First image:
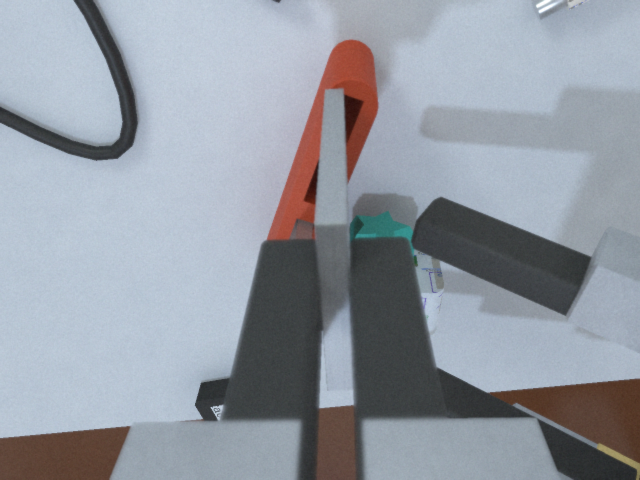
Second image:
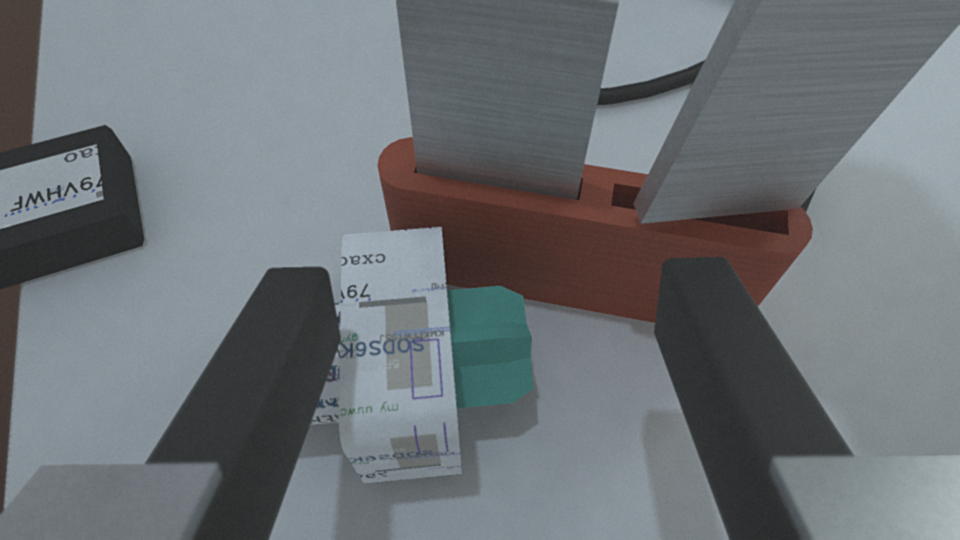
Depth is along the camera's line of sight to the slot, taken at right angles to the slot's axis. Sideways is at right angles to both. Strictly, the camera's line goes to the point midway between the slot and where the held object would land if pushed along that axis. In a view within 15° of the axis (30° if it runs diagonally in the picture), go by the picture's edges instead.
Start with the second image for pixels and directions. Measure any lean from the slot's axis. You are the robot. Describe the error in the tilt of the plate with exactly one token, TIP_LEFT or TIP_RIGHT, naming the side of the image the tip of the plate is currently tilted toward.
TIP_LEFT
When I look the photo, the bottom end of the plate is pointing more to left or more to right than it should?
left
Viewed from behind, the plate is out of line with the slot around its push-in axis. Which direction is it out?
Counterclockwise
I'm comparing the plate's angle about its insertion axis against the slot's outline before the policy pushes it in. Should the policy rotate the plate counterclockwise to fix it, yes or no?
No.
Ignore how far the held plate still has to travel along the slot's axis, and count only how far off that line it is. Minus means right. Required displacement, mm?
3.6 mm
